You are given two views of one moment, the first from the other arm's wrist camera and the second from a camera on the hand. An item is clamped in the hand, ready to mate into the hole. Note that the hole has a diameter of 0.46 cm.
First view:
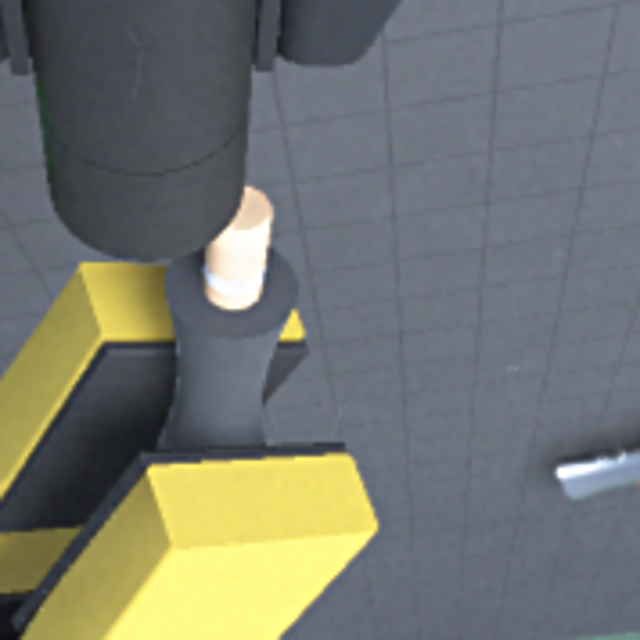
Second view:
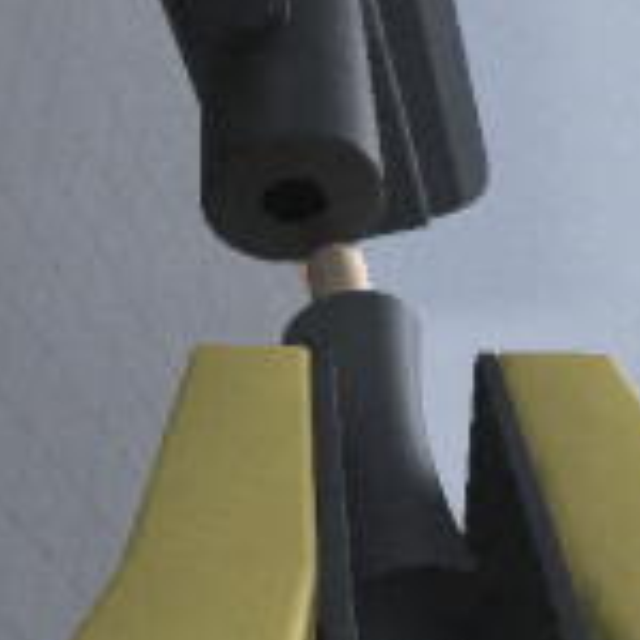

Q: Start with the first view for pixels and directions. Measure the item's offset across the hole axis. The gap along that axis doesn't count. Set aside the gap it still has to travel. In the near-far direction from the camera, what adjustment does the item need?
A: Move it farther from the camera.
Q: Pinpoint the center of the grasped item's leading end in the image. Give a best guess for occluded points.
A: (240, 207)
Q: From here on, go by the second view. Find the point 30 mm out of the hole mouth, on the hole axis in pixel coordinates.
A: (319, 576)
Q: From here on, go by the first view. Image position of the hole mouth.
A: (146, 184)
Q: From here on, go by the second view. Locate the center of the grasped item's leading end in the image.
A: (334, 264)
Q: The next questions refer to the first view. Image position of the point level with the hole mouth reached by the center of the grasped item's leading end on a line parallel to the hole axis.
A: (241, 201)
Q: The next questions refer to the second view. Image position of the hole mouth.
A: (293, 203)
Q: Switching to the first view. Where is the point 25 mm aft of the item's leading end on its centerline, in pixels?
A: (215, 423)
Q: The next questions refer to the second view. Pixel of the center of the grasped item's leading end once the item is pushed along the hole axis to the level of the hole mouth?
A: (333, 257)
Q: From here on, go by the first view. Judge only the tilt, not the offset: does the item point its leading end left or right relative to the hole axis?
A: right
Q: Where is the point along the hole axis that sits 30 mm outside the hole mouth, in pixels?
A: (153, 413)
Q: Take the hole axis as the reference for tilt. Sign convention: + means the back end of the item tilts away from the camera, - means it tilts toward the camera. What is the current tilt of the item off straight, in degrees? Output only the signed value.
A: -5
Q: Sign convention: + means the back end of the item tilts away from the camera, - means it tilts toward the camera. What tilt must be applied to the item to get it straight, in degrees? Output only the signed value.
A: +5
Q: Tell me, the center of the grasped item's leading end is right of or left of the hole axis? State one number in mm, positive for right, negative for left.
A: 6.4
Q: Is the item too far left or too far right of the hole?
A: right
